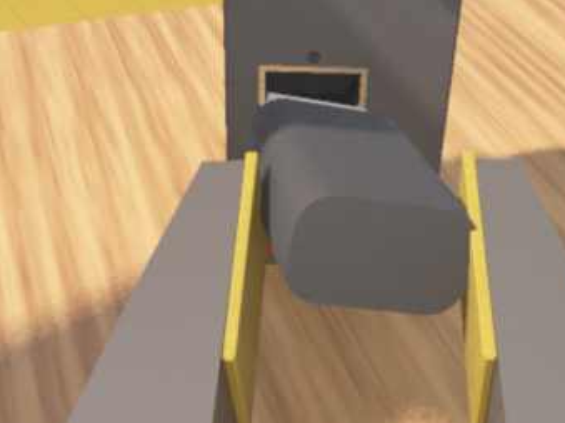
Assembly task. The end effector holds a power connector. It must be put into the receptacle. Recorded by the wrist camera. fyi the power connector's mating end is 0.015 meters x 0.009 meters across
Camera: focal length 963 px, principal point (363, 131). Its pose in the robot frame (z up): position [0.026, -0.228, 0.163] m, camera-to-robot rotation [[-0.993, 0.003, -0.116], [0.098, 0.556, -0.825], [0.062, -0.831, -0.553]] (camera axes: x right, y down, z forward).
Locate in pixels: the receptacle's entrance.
(312, 97)
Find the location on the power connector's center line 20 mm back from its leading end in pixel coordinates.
(337, 175)
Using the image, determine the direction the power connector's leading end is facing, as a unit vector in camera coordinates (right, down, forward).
[-0.23, -0.32, 0.92]
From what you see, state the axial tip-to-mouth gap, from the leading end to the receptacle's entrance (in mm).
15
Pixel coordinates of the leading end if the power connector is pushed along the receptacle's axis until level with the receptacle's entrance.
(309, 76)
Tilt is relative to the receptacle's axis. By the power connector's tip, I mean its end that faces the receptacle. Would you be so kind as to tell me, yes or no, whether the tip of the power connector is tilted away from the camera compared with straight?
Yes
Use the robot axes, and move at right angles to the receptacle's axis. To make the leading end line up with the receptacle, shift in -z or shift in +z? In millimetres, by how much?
4 mm -z
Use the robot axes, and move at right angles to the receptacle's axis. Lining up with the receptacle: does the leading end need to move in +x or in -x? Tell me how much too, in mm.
1 mm -x
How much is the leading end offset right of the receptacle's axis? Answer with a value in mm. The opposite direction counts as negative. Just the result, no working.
0
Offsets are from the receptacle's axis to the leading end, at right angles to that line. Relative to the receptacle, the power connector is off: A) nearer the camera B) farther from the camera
A
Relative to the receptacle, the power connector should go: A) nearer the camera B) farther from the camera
B
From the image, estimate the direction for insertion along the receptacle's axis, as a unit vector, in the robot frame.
[-0.04, -1.00, 0.00]
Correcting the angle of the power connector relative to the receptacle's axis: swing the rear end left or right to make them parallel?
Left
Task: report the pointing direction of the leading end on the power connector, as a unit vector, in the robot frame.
[0.12, -0.96, -0.26]
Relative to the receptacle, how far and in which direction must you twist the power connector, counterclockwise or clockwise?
Twist it 12° counterclockwise.
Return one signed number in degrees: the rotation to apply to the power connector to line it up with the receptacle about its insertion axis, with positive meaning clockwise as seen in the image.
-12
